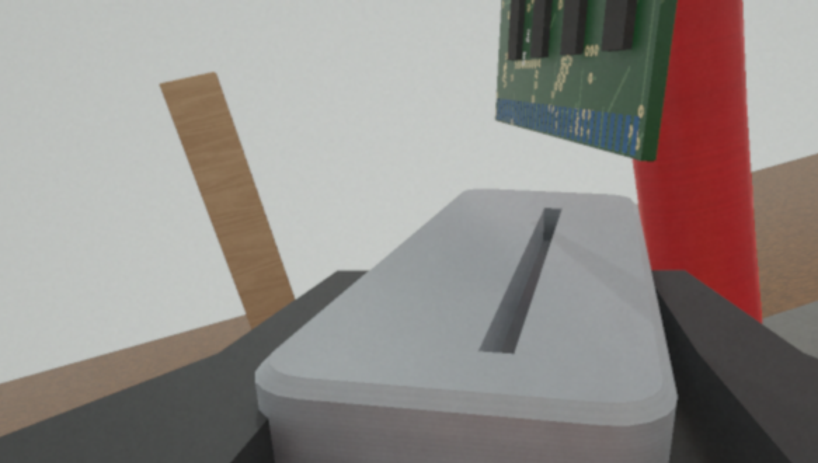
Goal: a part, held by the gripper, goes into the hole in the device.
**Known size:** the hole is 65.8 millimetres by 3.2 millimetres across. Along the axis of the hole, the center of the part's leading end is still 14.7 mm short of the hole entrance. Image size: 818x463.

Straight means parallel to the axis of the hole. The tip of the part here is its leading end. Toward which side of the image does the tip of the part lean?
Left
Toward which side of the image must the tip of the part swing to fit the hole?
Right
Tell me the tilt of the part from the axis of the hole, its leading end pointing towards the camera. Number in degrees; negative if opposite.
2
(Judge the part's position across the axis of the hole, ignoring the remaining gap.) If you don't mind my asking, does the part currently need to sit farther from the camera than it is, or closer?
closer
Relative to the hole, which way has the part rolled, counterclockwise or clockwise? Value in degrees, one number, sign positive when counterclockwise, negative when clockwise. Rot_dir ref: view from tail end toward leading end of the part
21
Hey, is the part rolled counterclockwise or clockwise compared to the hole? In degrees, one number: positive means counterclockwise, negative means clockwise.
21
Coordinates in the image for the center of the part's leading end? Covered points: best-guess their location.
(550, 135)
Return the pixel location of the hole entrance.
(534, 255)
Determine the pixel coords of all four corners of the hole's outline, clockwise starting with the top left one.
(544, 207), (562, 208), (514, 354), (477, 351)
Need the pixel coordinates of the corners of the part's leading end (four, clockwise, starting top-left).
(495, 121), (504, 122), (650, 160), (635, 160)
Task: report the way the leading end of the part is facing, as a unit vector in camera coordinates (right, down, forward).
[-0.06, 0.94, 0.34]
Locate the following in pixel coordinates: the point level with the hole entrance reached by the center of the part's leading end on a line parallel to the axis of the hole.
(545, 239)
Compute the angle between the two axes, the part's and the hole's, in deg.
3°
